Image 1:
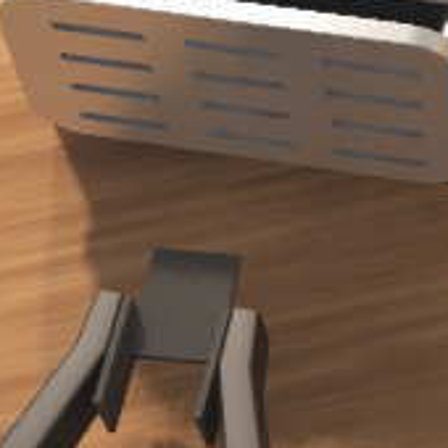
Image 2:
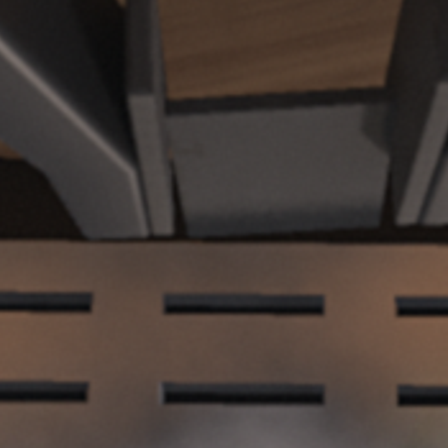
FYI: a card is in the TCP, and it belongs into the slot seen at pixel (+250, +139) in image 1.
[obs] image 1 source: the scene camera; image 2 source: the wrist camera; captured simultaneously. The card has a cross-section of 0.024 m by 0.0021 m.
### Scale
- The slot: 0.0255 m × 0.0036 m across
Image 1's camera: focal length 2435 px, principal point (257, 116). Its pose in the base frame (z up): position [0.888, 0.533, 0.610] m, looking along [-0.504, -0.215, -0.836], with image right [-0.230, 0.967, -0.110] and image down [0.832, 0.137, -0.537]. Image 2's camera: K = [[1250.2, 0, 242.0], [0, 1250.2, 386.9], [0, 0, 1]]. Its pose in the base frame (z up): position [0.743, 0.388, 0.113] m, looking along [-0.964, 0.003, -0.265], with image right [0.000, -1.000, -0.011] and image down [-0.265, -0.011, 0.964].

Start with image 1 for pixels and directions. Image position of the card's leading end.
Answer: (198, 252)
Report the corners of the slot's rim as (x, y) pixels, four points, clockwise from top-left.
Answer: (205, 129), (295, 142), (296, 149), (207, 136)
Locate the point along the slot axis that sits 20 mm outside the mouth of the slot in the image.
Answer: (233, 201)
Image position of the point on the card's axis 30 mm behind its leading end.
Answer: (174, 353)
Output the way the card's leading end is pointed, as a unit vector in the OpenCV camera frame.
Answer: [0.19, -0.84, 0.51]
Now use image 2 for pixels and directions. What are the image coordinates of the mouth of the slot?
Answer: (243, 304)
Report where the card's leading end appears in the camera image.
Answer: (283, 224)
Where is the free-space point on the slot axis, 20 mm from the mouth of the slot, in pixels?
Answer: (244, 258)
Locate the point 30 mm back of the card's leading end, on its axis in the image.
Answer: (280, 109)
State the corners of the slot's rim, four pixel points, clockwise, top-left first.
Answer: (163, 292), (324, 294), (324, 316), (162, 314)
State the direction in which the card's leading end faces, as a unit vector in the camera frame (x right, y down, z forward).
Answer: [0.04, 0.27, 0.96]
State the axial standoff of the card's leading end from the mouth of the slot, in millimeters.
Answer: 38.5 mm
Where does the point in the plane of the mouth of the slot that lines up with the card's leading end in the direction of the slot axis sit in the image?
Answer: (275, 320)
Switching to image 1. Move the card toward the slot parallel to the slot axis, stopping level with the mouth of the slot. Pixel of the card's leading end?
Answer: (232, 131)
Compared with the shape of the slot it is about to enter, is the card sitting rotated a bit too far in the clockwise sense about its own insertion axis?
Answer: No
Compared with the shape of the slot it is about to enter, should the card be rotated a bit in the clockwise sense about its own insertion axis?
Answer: Yes
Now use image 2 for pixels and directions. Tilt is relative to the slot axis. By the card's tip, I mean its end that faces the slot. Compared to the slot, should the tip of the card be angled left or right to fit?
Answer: Left.
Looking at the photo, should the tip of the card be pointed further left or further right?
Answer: It should be pointed further left.
